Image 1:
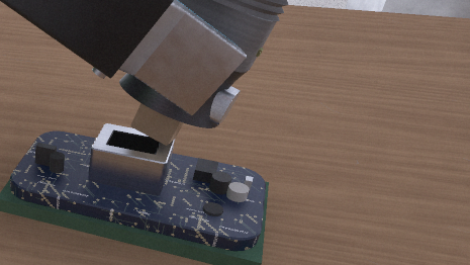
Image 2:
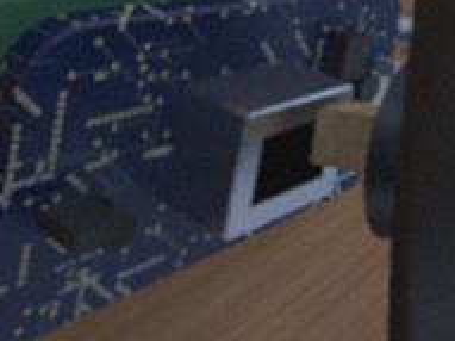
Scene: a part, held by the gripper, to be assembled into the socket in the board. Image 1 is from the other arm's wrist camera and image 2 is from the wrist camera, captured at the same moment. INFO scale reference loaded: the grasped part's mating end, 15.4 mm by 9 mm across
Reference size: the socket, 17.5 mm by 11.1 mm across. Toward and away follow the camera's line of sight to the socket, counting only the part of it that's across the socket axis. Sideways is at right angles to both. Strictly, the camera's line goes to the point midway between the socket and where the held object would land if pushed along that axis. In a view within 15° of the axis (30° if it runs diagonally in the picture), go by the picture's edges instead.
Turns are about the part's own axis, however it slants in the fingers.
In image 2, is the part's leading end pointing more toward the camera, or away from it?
away

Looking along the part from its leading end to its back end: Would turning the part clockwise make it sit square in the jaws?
yes

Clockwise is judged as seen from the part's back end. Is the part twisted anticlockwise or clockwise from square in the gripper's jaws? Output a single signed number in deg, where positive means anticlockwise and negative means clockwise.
-25.7
